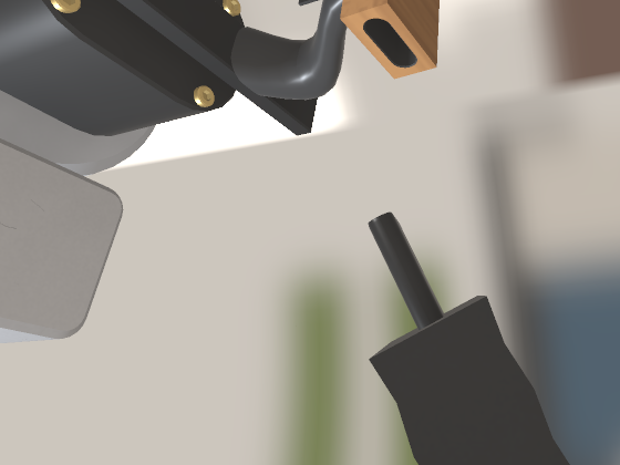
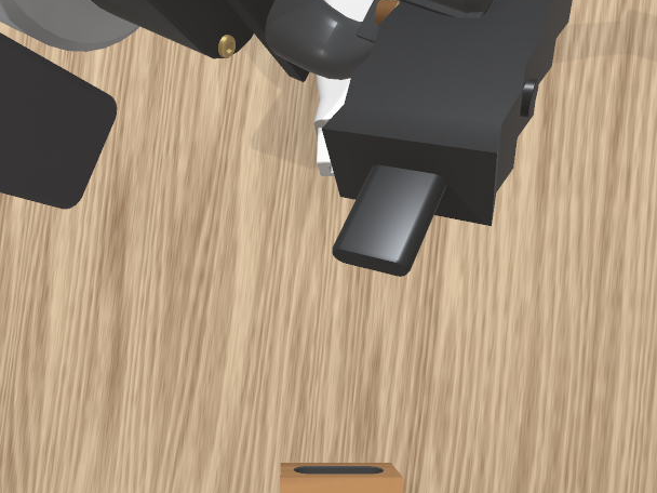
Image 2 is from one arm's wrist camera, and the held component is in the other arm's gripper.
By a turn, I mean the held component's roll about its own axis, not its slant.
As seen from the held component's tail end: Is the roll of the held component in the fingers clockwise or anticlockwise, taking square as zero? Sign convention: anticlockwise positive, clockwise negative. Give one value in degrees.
-4
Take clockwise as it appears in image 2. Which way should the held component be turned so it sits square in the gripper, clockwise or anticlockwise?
Clockwise
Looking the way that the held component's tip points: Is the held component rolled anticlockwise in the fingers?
No
